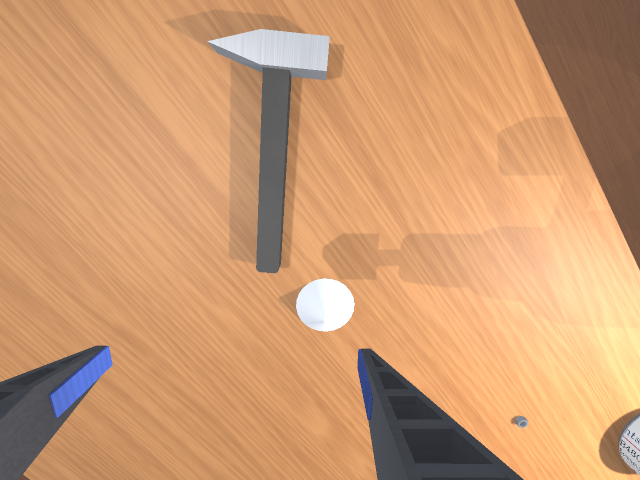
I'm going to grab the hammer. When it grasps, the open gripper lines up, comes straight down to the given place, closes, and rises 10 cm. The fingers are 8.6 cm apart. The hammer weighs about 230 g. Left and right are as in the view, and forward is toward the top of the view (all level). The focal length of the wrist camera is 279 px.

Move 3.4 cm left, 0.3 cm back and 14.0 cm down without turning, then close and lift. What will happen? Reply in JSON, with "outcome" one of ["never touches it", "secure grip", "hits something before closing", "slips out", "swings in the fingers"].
{"outcome": "swings in the fingers"}
